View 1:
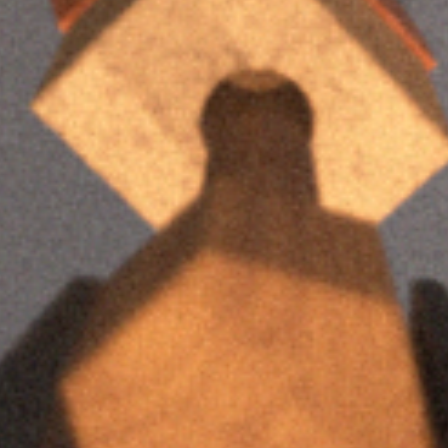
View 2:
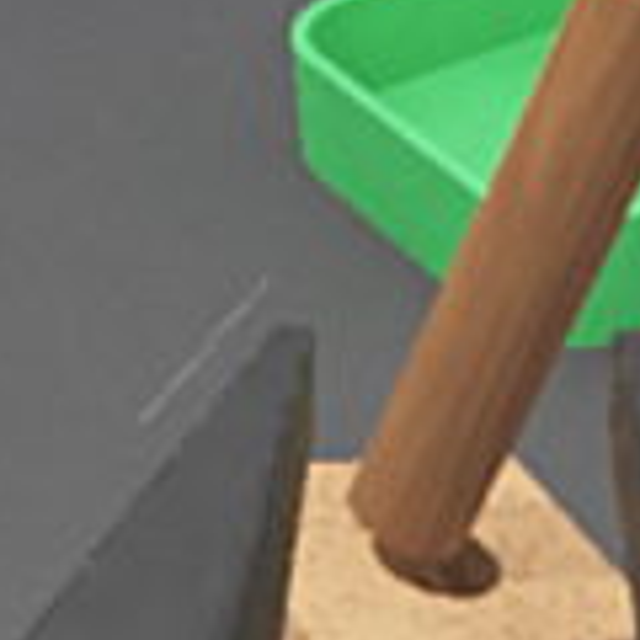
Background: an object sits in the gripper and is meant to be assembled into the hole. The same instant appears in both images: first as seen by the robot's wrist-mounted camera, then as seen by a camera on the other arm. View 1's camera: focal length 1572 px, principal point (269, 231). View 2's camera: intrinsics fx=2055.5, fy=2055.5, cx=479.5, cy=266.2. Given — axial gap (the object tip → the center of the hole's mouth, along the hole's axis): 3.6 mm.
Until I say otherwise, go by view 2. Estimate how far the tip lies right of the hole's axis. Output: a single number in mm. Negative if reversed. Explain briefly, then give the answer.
Tip at (406, 517), hole at (437, 557)
Gap along the axis ≈ 3.6 mm
Pushed straight in, it lands at (397, 545)
Its miss has a component of 41.2 px left
Scale that way ≈ 9.59 px/mm
Offset = 41.2 / 9.59 = 4.3 mm
So: -4.3
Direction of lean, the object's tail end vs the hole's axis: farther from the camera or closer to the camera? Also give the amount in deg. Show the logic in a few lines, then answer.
If it were straight, the object would be seen about 59° from end-on
It's seen about 59° from end-on
Its tail end leans 59 - 59 = 0°
So: 0 degrees
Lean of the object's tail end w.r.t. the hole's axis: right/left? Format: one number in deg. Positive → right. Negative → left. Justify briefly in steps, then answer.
Tip at (406, 517)
50 mm back along its center line: (605, 101)
If it were straight, that would be at (546, 78)
The difference has a component of 62.8 px right
At about 10.66 px/mm, that's 62.8 / 10.66 = 5.9 mm
Its tail end leans asin(5.9 / 50) = 7° that way, so its tip points left
So: 7
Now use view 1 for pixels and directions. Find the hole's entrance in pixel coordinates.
(257, 124)
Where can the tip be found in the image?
(260, 167)
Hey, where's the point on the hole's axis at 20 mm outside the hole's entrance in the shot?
(256, 176)
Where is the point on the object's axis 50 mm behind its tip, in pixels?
(257, 276)
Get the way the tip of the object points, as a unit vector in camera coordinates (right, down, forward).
[0.00, -0.23, 0.97]
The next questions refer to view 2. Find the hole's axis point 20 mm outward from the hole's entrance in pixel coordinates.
(490, 395)
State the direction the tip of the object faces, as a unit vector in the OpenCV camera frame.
[-0.39, 0.83, 0.40]
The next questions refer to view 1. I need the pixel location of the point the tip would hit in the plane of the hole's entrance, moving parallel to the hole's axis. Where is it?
(260, 158)
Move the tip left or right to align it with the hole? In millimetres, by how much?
Left, 0.5 mm
